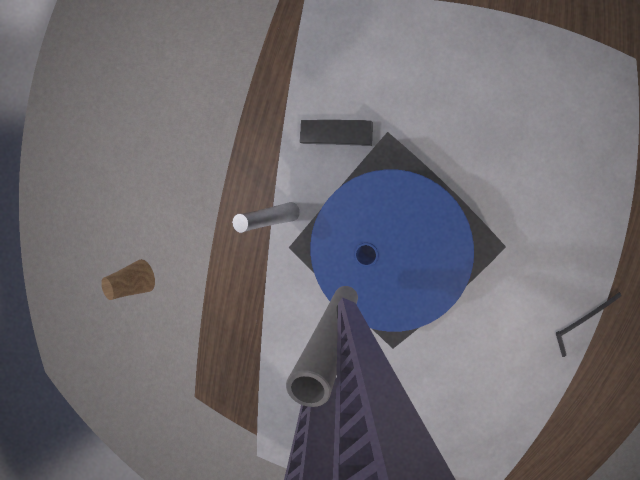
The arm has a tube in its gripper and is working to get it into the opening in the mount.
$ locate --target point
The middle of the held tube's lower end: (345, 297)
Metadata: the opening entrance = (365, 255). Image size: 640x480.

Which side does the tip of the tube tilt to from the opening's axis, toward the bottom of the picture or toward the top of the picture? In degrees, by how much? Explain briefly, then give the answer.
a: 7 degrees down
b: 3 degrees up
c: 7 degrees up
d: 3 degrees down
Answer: Tip at (345, 297)
50 mm back along its center line: (331, 334)
If it were straight, that would be at (315, 338)
The difference has a component of 5.9 px toward the top of the picture
At about 2.08 px/mm, that's 5.9 / 2.08 = 2.8 mm
Its rear end leans asin(2.8 / 50) = 3° that way, so its tip points toward the bottom of the picture
So: d
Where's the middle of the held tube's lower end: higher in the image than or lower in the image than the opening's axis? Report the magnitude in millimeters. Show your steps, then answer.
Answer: Tip at (345, 297), opening at (365, 255)
Gap along the axis ≈ 41.7 mm
Pushed straight in, it lands at (361, 276)
Its miss has a component of 21.3 px toward the bottom of the picture
Scale that way ≈ 1.41 px/mm
Offset = 21.3 / 1.41 = 15.1 mm
So: Lower, 15.1 mm
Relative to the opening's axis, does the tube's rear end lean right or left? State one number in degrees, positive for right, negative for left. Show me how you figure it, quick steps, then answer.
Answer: Tip at (345, 297)
50 mm back along its center line: (331, 334)
If it were straight, that would be at (315, 338)
The difference has a component of 15.5 px right
At about 2.32 px/mm, that's 15.5 / 2.32 = 6.7 mm
Its rear end leans asin(6.7 / 50) = 8° that way, so its tip points left
So: 8
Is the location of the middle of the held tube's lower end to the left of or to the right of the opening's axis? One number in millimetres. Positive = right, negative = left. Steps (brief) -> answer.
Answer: Tip at (345, 297), opening at (365, 255)
Gap along the axis ≈ 41.7 mm
Pushed straight in, it lands at (361, 276)
Its miss has a component of 4.0 px left
Scale that way ≈ 1.44 px/mm
Offset = 4.0 / 1.44 = 2.8 mm
So: -2.8
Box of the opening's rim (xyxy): [356, 245, 375, 264]
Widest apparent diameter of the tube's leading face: 24 px
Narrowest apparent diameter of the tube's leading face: 22 px
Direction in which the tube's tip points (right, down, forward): [0.20, -0.12, 0.97]
